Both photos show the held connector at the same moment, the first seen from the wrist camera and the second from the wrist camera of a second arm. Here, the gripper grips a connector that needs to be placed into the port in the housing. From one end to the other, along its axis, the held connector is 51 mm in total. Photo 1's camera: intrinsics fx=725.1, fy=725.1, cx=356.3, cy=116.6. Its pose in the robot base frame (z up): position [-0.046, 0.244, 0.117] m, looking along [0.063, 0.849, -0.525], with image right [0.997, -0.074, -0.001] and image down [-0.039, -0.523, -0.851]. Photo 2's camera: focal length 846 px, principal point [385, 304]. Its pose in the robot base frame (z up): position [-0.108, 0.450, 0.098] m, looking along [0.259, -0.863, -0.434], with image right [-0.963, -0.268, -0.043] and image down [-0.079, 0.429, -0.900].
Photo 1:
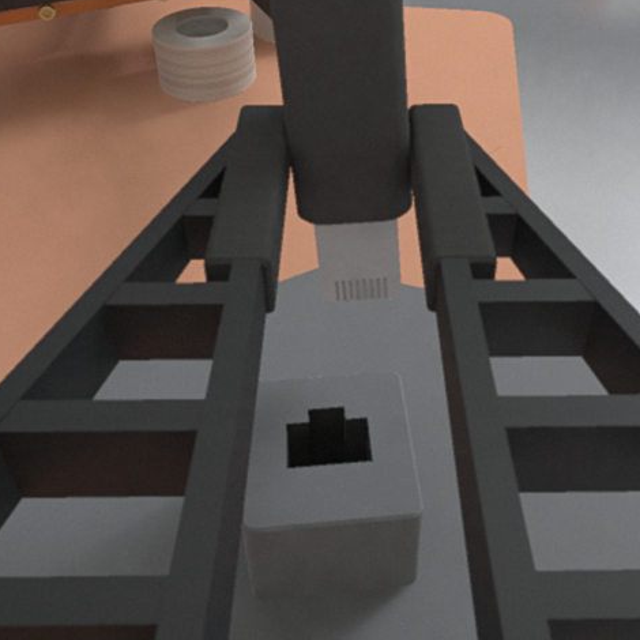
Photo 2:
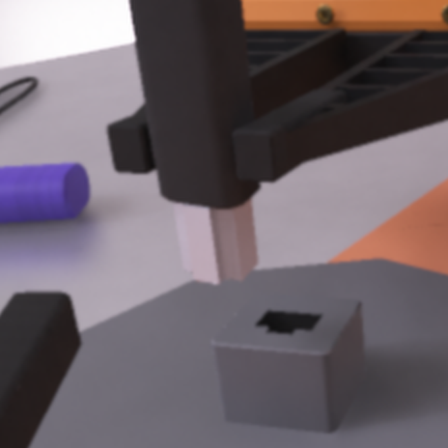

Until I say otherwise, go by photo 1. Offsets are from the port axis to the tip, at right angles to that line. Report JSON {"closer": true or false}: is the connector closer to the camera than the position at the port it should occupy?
{"closer": false}
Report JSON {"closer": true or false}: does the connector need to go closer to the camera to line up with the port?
{"closer": true}
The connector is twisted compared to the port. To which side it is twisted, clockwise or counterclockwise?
Clockwise
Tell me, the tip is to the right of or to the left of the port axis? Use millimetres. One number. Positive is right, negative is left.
+5.3
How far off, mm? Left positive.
-5.3 mm
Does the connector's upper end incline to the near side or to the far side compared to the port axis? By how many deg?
Far side, 6°
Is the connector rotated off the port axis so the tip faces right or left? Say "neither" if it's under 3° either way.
Right
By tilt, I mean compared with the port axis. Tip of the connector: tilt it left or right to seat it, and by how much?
Left by 4°
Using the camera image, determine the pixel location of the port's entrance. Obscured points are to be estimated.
[328, 442]
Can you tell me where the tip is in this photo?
[362, 287]
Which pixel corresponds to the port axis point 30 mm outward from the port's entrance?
[323, 293]
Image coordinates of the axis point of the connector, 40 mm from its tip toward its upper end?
[340, 34]
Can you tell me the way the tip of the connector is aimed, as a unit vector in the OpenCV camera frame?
[0.07, 0.90, 0.43]
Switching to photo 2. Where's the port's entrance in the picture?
[289, 320]
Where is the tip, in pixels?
[221, 267]
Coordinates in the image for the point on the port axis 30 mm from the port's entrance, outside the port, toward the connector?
[274, 176]
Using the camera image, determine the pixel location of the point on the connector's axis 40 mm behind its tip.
[191, 45]
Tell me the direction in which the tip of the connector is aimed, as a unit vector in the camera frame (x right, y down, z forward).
[0.01, 0.84, 0.55]
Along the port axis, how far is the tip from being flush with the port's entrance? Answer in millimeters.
16.9 mm
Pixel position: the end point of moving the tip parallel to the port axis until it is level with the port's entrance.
[232, 349]
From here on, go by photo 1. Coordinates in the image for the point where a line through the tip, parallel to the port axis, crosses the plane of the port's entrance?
[361, 362]
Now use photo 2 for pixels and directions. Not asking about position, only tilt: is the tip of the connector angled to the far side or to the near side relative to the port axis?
Far side
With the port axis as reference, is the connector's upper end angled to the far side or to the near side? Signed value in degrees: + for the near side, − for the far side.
+7
